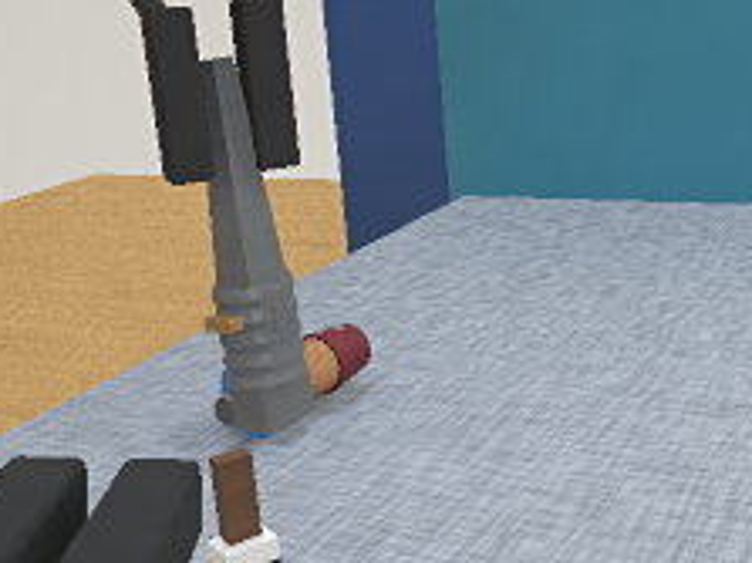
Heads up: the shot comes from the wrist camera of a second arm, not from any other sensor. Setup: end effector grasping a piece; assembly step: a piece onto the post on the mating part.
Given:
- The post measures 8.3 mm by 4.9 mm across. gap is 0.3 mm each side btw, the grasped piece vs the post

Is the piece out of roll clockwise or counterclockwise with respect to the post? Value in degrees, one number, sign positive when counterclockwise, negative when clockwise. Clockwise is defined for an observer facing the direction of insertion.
15
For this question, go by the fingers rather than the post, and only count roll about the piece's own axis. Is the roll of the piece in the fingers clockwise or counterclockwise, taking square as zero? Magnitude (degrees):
27° counterclockwise
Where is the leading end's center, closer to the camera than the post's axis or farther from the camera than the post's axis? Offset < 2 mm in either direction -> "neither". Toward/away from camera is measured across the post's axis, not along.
closer
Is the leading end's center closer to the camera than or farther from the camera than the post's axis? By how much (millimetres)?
7.0 mm closer
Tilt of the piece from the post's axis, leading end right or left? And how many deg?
2° right
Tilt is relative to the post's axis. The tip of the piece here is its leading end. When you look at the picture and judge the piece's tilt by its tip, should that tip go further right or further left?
The tip should go further left.
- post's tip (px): x=230, y=455
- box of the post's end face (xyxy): [208, 446, 251, 464]
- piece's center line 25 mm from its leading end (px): x=257, y=310
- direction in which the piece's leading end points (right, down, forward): [0.14, 0.95, 0.27]
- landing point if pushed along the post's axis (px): x=281, y=460
